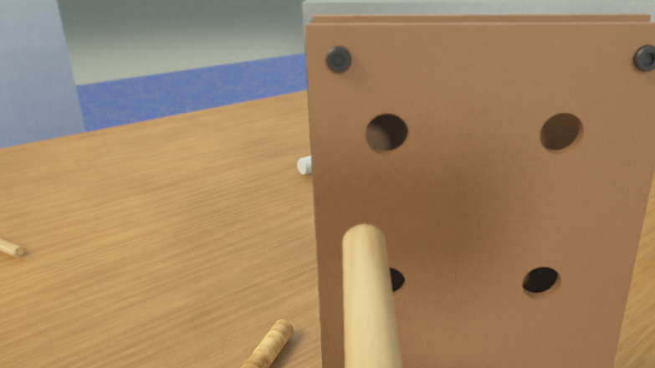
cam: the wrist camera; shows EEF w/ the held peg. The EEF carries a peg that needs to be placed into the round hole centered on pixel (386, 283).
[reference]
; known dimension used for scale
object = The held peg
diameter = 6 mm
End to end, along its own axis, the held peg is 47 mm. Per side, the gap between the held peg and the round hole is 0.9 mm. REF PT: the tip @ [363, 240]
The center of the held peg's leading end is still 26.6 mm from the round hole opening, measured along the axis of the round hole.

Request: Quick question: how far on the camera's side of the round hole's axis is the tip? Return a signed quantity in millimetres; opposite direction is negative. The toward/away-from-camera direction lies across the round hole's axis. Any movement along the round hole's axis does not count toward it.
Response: 23.9
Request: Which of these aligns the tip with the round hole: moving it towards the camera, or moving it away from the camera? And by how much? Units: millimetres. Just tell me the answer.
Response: away, 23.9 mm
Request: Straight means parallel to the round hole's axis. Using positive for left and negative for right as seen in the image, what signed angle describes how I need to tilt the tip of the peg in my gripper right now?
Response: -4°
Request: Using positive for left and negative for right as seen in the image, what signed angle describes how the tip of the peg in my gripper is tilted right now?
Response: 4°
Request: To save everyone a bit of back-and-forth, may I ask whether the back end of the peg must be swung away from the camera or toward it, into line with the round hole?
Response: Toward
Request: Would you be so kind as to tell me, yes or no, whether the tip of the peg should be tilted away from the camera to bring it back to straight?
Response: Yes
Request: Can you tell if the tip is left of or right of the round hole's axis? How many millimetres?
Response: left, 3.8 mm
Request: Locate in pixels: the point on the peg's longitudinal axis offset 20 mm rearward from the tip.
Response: [371, 336]
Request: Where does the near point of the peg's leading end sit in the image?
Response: [363, 226]
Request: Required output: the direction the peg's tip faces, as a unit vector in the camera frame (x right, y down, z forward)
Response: [-0.06, -0.50, 0.86]
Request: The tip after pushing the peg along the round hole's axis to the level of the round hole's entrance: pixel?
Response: [367, 173]
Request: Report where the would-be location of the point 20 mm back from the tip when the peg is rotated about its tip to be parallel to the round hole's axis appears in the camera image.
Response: [360, 323]
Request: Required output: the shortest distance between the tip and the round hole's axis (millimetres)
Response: 24.2 mm
